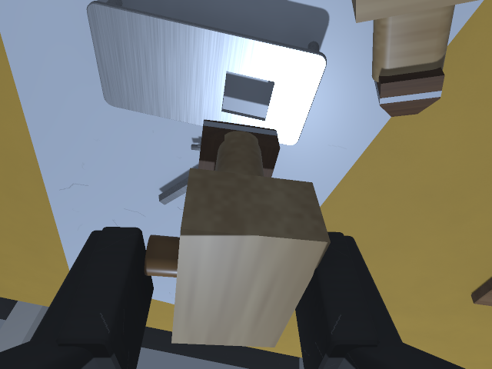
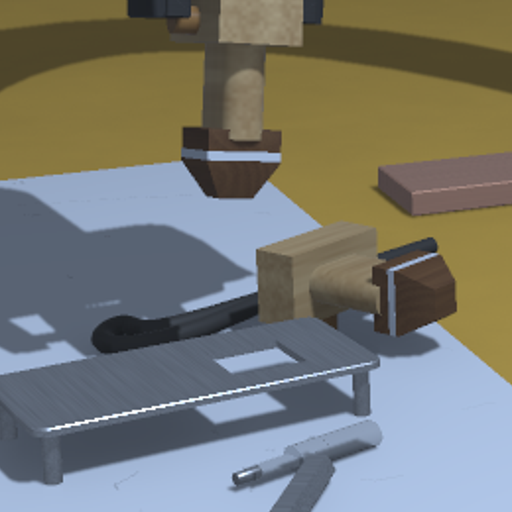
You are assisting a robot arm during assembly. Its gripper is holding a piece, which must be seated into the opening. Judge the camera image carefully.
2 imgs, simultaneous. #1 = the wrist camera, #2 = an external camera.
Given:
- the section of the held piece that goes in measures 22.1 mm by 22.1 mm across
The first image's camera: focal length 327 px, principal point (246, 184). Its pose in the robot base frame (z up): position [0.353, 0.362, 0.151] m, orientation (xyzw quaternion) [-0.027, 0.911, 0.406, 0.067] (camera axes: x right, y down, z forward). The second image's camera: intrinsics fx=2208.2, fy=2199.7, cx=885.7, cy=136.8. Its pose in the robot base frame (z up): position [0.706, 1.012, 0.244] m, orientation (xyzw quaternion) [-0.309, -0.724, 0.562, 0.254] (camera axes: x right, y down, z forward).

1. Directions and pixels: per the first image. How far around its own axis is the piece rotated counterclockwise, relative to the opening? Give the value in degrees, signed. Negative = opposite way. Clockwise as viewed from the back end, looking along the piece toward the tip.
-1
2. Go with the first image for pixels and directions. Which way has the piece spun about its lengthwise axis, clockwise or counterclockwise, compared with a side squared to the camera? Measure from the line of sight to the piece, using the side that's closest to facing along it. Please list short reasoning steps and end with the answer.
Across its tip, its midline runs from (219, 134) to (249, 138)
Square to the camera, that would run from (219, 136) to (249, 136)
So it's rolled about 10° clockwise
=> Clockwise
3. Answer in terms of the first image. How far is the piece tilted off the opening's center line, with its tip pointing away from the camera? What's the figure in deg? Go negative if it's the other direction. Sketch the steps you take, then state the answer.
If it were straight, the piece would be seen about 41° from end-on
It's seen about 32° from end-on
Its back end leans 41 - 32 = 9° towards the camera, so its tip points away from the camera
=> 9
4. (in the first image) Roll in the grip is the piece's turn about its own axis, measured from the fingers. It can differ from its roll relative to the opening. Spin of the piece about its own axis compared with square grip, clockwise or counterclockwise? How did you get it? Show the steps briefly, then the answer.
Across its tip, its midline runs from (219, 134) to (249, 138)
Square in the fingers, that would run from (219, 136) to (249, 137)
So it's rolled about 7° clockwise
=> Clockwise
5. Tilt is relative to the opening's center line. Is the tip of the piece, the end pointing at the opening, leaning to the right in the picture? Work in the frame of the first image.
No
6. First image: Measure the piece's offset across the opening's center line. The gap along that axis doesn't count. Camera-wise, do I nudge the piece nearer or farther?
farther
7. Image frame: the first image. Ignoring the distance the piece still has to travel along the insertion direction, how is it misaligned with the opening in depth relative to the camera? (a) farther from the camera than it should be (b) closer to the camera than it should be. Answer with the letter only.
b
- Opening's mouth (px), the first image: (246, 97)
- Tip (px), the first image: (234, 136)
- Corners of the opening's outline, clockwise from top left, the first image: (226, 71), (275, 82), (265, 121), (221, 111)
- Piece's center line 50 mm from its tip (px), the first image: (236, 252)
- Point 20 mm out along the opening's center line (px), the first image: (240, 123)
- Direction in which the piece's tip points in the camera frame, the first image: [-0.04, -0.65, 0.76]
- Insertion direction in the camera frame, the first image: [0.14, -0.74, 0.66]
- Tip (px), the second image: (229, 197)
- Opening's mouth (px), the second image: (256, 357)
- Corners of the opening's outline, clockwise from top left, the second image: (205, 354), (276, 340), (306, 360), (234, 375)
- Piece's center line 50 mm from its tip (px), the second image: (235, 31)
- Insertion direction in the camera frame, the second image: [-0.02, 0.97, 0.24]
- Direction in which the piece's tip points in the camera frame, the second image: [-0.04, 1.00, 0.01]
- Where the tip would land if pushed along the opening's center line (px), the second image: (237, 344)
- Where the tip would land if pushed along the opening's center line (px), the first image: (252, 69)
